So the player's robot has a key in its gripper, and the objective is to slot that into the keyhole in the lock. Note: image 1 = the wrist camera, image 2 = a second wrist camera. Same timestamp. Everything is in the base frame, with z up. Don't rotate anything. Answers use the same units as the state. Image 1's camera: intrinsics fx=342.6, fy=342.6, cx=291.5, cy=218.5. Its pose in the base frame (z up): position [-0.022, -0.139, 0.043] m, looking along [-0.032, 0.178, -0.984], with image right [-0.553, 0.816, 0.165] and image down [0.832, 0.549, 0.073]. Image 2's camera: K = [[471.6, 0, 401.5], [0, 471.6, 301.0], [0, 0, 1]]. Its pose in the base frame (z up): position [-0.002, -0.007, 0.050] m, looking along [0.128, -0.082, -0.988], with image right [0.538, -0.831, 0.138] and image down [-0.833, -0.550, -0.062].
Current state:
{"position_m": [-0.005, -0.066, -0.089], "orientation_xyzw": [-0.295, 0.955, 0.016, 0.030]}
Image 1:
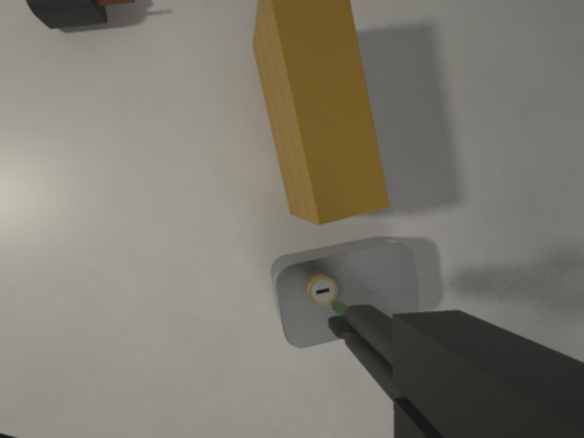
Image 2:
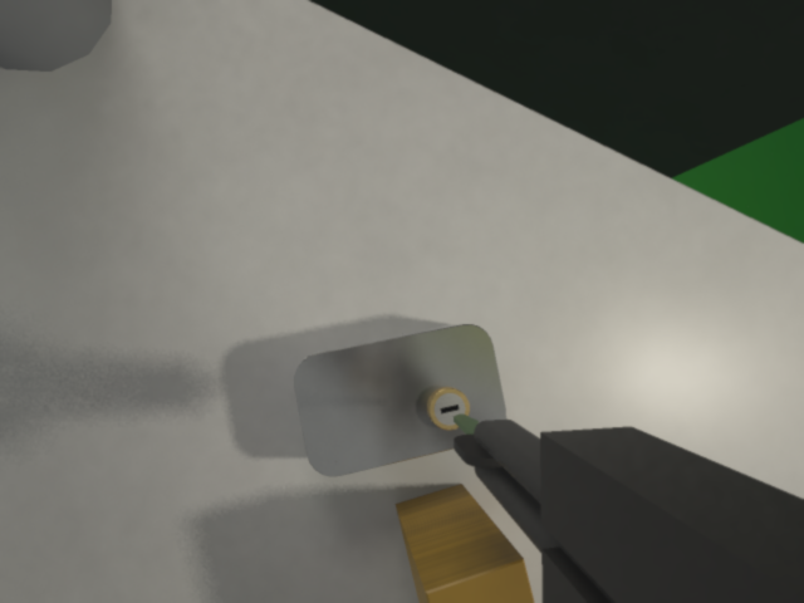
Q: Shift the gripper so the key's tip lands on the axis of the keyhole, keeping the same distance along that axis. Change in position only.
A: [0.000, -0.001, 0.000]
